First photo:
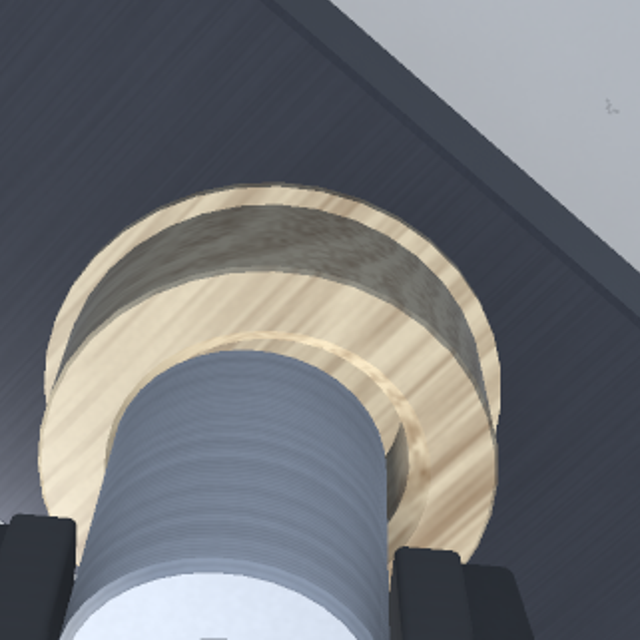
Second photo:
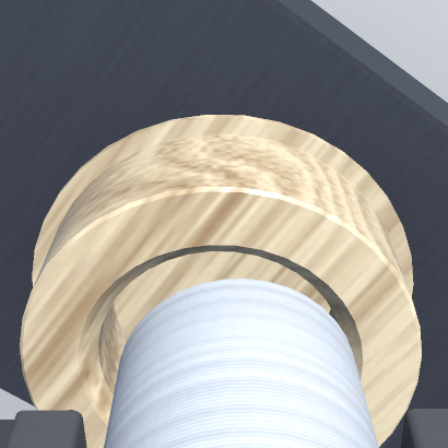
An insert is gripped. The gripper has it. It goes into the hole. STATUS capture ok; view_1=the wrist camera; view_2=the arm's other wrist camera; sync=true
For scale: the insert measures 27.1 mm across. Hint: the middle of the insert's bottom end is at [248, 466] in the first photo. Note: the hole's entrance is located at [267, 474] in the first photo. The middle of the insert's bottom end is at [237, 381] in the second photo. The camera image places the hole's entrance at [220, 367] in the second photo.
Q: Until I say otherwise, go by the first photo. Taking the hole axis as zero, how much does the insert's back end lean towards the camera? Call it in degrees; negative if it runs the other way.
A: -2.6

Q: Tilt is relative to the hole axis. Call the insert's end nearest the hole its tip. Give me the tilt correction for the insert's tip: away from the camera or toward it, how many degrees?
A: Away from the camera, 2.6°

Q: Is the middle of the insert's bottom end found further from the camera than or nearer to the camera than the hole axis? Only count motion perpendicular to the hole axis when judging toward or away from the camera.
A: Nearer

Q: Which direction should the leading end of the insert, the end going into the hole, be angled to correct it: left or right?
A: left

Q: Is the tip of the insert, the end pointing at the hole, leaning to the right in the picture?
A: Yes
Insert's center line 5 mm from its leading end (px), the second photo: [238, 411]
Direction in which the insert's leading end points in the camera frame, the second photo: [-0.02, -0.38, 0.93]
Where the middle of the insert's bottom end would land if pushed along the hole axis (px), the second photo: [237, 376]
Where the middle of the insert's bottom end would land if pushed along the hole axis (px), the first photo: [249, 461]

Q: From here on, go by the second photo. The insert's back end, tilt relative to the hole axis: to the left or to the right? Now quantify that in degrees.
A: 1.4 deg right
